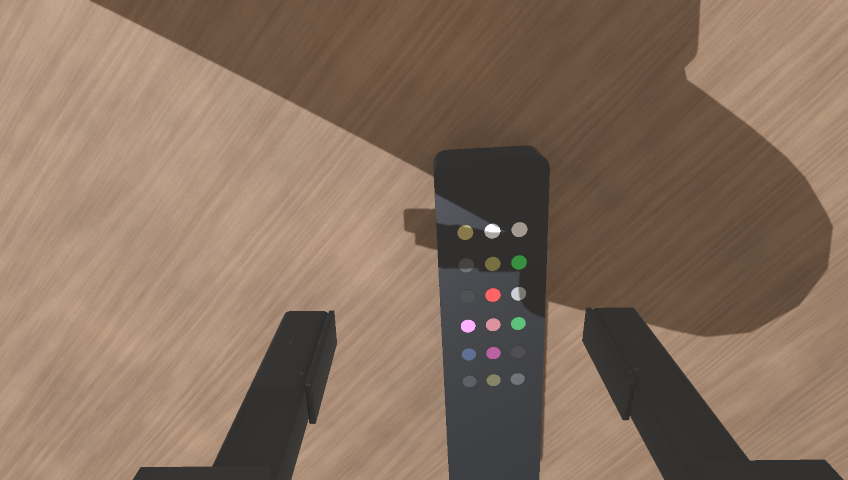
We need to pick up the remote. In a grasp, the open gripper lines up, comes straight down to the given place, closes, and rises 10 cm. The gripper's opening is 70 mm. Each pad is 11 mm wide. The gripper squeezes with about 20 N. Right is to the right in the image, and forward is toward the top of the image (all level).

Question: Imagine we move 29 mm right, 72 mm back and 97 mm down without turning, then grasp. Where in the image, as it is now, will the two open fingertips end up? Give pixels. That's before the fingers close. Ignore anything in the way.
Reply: (431, 350) and (570, 349)

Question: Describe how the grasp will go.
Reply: It's held firmly, and lifts cleanly.
